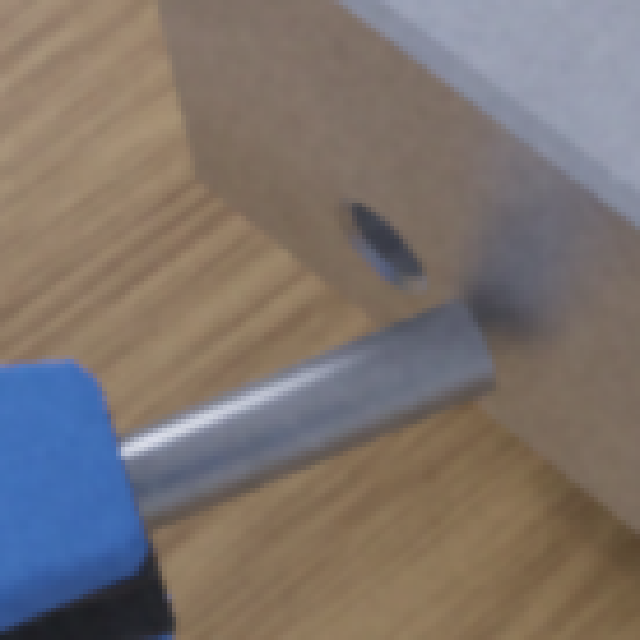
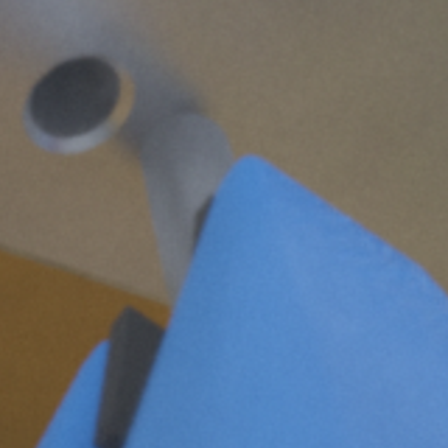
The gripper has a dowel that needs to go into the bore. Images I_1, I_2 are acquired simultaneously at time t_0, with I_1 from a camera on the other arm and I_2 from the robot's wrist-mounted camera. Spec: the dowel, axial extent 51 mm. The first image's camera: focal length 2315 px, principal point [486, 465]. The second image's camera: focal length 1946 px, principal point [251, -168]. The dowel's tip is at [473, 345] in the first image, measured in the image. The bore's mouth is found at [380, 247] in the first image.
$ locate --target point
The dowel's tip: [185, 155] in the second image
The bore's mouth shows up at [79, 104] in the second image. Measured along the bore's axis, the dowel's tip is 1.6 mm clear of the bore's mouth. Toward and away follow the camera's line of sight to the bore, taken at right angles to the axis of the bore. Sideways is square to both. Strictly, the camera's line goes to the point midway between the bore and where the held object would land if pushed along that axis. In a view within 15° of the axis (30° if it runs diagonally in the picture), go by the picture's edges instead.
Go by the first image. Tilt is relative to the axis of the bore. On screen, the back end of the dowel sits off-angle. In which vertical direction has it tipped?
Up
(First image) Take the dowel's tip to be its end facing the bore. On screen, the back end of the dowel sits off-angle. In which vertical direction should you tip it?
Down
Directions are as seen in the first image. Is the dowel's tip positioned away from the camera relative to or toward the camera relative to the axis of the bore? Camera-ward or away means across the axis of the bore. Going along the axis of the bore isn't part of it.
Toward
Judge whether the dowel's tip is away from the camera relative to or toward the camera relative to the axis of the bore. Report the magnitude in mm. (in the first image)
4 mm toward
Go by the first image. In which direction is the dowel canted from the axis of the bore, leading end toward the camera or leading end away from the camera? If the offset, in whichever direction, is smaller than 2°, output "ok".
Toward
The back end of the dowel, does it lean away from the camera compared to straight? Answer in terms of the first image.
Yes
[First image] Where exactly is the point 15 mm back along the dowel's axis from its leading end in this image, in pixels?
[292, 419]
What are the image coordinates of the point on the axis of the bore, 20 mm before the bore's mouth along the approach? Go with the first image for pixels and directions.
[197, 419]
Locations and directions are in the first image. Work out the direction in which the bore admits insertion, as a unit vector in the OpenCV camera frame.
[0.67, -0.67, 0.31]
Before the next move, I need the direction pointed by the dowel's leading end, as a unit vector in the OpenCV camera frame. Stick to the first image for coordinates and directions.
[0.90, -0.38, 0.22]
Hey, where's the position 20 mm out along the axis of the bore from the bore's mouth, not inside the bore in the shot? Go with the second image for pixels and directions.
[169, 254]
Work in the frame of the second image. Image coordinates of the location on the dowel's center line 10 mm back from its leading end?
[198, 204]
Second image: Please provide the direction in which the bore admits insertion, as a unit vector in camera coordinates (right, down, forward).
[-0.41, -0.45, 0.80]
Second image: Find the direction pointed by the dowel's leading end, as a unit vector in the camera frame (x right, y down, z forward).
[-0.14, -0.23, 0.96]
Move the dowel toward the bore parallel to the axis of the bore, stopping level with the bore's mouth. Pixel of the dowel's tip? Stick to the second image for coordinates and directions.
[178, 144]
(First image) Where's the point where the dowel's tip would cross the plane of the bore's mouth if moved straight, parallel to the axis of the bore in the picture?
[487, 332]
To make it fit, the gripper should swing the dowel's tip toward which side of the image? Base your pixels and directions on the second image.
Left
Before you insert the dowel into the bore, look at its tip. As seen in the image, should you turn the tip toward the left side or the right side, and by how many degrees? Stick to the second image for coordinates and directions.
The left side, 8 degrees
